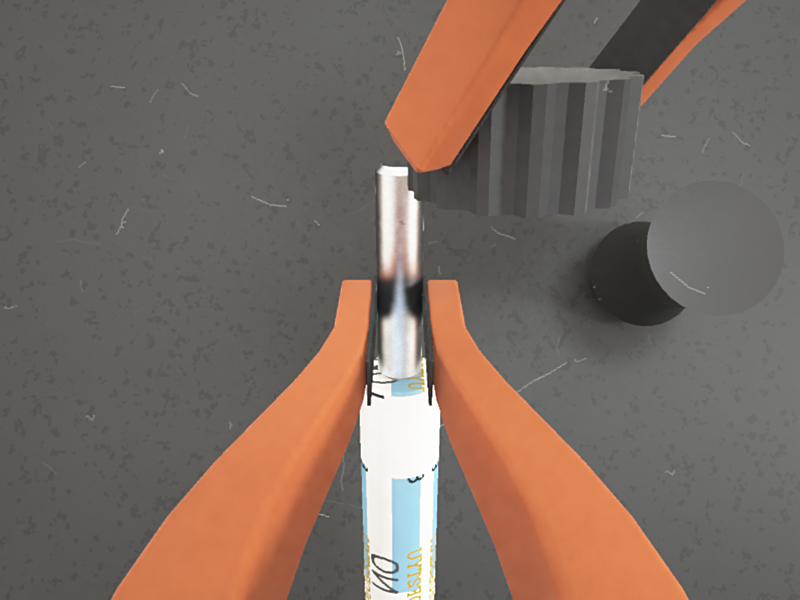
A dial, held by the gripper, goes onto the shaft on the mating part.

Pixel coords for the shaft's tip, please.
[399, 163]
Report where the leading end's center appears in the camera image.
[515, 187]
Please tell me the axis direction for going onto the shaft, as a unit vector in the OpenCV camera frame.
[0.00, 0.92, 0.40]
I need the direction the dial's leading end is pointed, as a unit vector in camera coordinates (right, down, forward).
[0.02, 0.92, 0.40]
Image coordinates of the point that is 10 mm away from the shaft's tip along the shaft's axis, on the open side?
[399, 102]
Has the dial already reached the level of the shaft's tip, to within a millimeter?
yes
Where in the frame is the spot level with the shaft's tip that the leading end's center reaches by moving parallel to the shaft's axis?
[515, 191]
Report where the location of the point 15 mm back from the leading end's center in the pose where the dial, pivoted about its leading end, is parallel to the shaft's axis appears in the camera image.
[523, 75]
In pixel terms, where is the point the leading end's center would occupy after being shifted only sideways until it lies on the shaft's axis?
[399, 160]
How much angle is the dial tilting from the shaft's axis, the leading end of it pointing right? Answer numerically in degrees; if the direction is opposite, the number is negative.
1
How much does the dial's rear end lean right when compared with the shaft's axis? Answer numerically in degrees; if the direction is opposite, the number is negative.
-1
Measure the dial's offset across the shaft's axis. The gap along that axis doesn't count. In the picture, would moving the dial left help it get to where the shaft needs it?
Yes
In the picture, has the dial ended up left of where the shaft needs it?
No
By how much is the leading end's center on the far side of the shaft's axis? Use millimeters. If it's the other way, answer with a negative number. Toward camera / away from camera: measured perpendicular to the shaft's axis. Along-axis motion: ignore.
-18
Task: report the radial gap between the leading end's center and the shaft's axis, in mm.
25 mm
